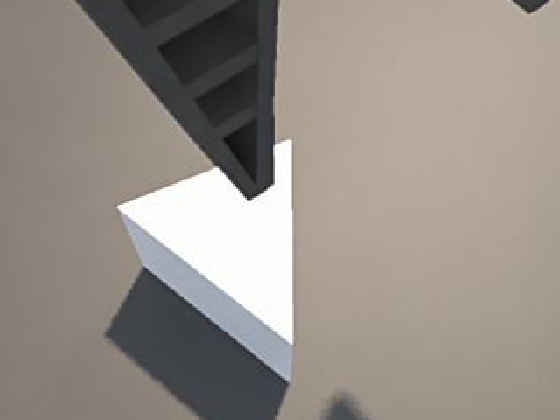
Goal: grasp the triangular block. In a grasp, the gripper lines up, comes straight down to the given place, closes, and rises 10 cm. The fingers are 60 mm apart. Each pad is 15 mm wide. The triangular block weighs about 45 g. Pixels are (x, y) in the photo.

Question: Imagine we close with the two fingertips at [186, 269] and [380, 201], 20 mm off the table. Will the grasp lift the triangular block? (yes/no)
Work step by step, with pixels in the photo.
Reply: Way in: a finger hits the triangular block at [184, 259].
Answer: no
